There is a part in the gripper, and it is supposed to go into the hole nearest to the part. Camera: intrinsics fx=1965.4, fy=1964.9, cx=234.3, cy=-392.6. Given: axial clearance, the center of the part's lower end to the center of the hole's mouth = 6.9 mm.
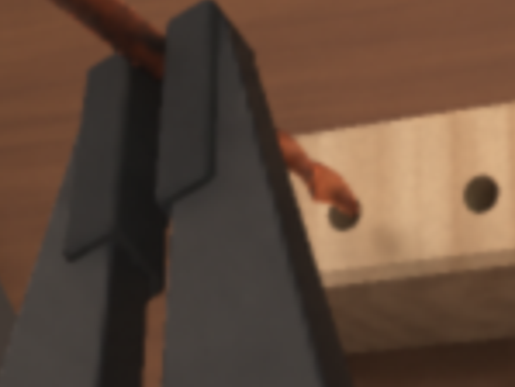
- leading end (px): (346,203)
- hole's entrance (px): (344,212)
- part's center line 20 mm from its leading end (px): (249,128)
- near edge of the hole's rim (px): (357,222)
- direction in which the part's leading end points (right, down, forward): [0.50, 0.56, 0.66]
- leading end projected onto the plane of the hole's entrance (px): (376,224)
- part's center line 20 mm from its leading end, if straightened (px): (252,137)
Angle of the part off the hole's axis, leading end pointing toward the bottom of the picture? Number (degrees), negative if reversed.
2
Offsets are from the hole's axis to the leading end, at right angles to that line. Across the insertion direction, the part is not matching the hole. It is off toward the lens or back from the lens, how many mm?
Toward the lens, 4.0 mm.
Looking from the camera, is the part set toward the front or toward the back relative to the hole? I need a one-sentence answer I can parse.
It is set toward the front.
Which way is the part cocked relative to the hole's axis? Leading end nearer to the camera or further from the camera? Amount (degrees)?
3° nearer
